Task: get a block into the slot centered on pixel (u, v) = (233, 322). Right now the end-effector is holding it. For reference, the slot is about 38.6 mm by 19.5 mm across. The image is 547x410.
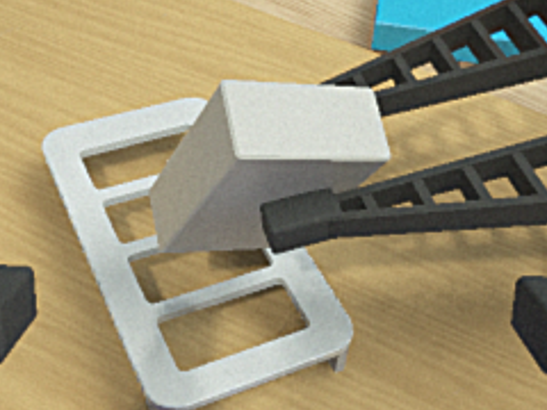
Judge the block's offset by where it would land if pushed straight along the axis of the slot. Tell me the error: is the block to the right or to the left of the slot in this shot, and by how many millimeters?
To the left, 4 millimeters
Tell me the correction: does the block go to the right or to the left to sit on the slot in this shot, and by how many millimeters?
To the right, 4 millimeters
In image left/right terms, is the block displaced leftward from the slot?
Yes
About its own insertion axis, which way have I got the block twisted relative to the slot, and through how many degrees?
Clockwise, through 8 degrees.
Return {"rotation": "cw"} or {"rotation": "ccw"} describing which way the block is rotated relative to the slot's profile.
{"rotation": "cw"}
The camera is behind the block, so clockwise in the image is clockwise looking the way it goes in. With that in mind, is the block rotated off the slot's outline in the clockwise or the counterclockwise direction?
It's rotated off in the clockwise direction.
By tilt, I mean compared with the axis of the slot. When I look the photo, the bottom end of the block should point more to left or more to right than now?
right
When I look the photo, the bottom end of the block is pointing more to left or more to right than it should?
left
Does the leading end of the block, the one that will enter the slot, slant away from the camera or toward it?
away
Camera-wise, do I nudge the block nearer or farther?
nearer
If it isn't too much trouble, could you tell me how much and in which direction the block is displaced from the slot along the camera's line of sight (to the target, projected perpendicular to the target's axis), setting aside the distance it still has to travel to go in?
15 mm away from the camera
